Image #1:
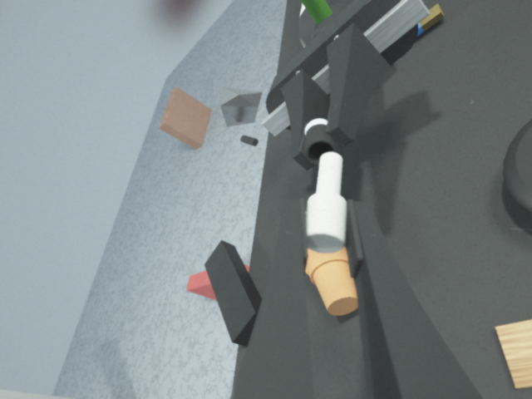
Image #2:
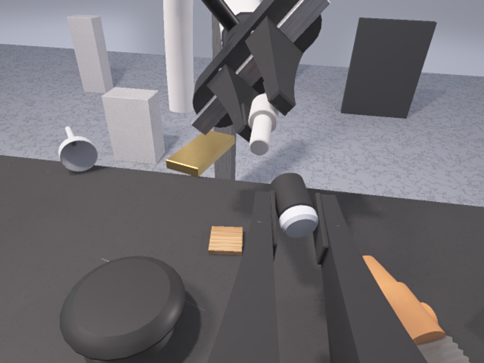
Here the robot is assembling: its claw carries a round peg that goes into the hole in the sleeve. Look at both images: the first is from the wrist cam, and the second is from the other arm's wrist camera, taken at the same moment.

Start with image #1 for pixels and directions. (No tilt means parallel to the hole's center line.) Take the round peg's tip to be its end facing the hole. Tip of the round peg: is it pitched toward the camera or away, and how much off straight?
Toward, 15°
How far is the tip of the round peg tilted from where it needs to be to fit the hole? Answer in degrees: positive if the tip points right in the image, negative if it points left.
+9°
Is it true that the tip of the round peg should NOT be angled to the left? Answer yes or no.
no
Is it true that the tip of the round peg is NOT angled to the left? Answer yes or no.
yes
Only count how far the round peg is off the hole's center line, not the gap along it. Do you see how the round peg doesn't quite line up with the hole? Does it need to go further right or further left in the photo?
It needs to go further left.
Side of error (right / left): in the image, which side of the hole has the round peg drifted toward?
Right
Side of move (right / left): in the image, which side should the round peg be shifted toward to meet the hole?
Left
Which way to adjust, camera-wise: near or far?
Far.
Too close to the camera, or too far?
Too close.
